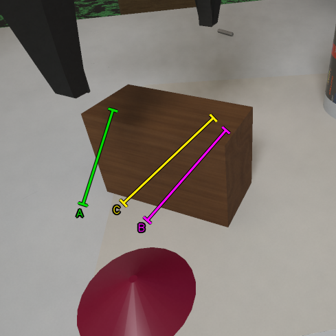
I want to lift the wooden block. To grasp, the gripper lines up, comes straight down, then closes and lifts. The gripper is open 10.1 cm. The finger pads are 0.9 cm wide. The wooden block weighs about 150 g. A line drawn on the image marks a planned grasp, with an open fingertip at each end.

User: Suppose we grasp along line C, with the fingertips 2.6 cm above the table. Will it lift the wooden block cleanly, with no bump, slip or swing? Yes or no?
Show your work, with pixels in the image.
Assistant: Open fingertips: (123, 203) and (213, 117)
Way in: clear.
The fingers overlap it by 3.6 cm from their tips.
Width at the pads: 4.3 cm
Once gripped, the pads press on it head-on.
Weight: about 150 g
Center of mass: (175, 151), 0.3 cm horizontally from the middle of where it's gripped
The pads can hold that.
Answer: Yes
